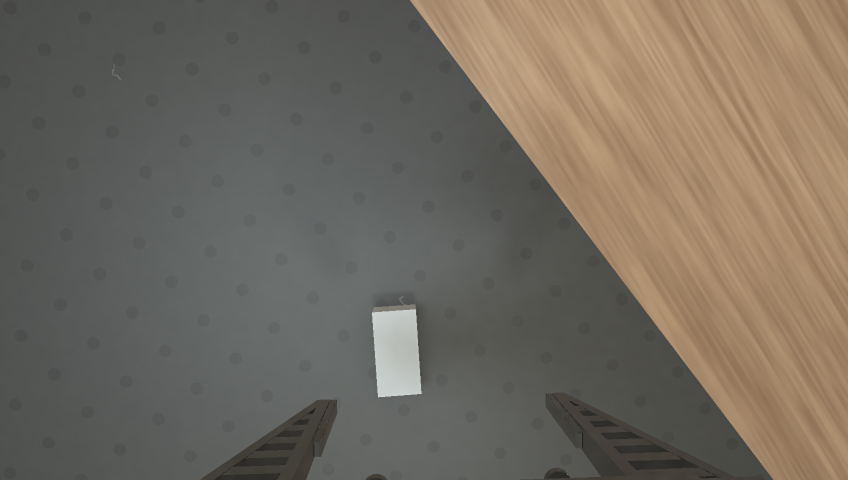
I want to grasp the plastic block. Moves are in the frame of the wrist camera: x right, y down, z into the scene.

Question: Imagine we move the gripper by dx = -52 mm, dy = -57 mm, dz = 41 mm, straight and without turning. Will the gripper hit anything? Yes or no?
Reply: No
